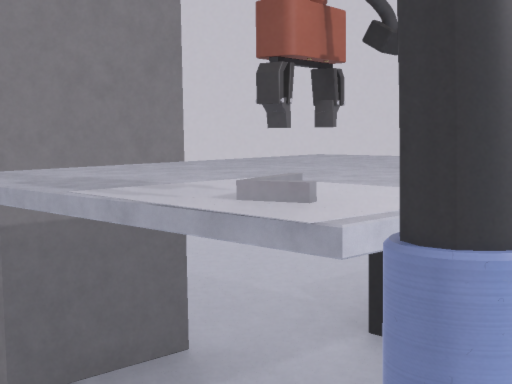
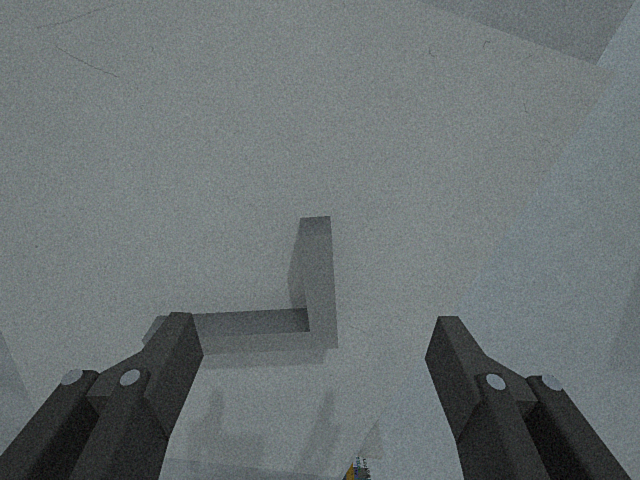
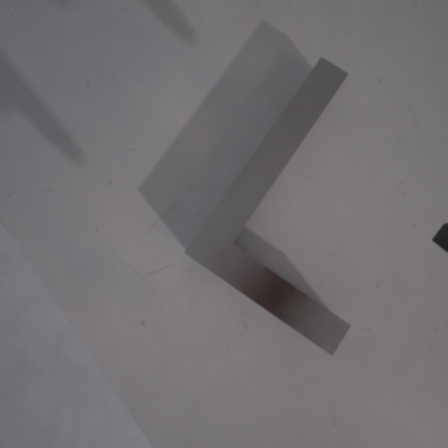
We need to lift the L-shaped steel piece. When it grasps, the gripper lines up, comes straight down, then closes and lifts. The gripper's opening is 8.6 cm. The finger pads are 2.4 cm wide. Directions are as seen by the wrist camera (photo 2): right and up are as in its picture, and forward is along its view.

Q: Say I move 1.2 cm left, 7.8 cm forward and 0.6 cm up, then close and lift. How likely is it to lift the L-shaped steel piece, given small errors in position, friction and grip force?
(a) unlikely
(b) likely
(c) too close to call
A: b
